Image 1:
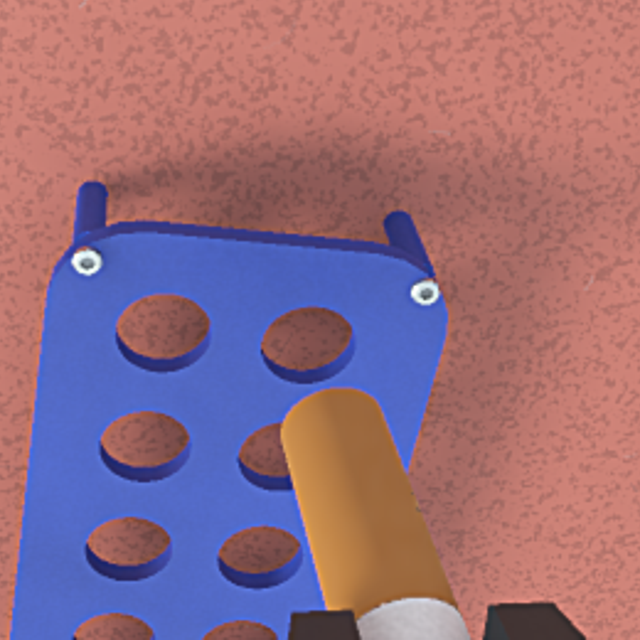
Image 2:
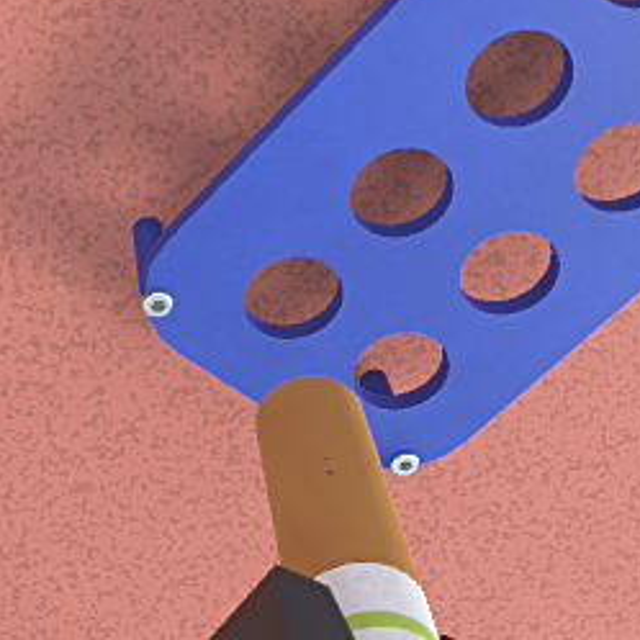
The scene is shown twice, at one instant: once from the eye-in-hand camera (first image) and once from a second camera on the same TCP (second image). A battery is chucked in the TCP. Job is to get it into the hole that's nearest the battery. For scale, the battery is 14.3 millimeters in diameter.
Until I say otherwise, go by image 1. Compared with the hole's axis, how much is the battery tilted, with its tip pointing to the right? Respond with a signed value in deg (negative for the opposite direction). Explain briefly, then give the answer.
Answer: Tip at (331, 424)
20 mm back along its center line: (372, 550)
If it were straight, that would be at (359, 545)
The difference has a component of 12.0 px to the right
At about 8.35 px/mm, that's 12.0 / 8.35 = 1.4 mm
Its rear end leans asin(1.4 / 20) = 4° that way, so its tip points to the left
Final answer: -4

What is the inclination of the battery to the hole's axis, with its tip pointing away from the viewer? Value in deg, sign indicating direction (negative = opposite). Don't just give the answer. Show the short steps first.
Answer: If it were straight, the battery would be seen about 44° from end-on
It's seen about 48° from end-on
Its rear end leans 48 - 44 = 4° away from the viewer, so its tip points toward the viewer
Final answer: -4

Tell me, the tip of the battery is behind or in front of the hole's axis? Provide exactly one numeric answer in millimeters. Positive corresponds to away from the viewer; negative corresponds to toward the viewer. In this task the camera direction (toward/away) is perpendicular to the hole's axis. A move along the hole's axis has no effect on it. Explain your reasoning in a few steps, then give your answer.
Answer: Image 1: tip at (331, 424), hole at (308, 345)
Image 2: tip at (308, 419), hole at (293, 298)
Let g be the gap along the axis, d the offset away from image 1's camera, and s the offset to the right in image 1
s ≈ 0.7 mm
In image 1 it looks 10.7 mm out along the axis: 0.64 g + 0.77 d = 10.7
In image 2 it looks 15.3 mm out along the axis: 0.63 g - 0.63 d - 0.46 s = 15.3
Solving: g = 21.1 mm, d = -3.7 mm
Final answer: -3.7
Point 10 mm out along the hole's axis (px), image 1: (318, 390)
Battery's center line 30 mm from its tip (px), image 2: (355, 603)
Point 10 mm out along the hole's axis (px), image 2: (307, 343)
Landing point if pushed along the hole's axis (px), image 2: (279, 316)
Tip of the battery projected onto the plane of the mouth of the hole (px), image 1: (308, 326)
